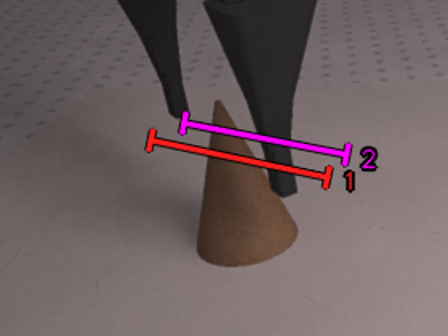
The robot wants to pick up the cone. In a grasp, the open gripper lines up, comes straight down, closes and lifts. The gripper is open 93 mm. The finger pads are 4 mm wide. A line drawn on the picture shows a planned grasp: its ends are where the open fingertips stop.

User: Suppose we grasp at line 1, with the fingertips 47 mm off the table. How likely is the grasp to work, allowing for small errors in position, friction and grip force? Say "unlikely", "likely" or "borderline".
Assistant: unlikely
